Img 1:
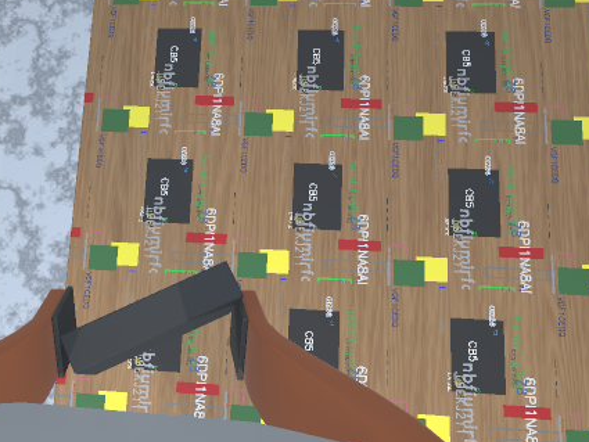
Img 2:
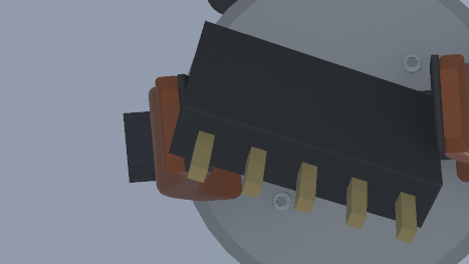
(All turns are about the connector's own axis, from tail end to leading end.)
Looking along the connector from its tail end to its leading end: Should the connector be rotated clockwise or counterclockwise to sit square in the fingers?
clockwise

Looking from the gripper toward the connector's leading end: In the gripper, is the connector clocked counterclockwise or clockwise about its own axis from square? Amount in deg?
25 deg counterclockwise
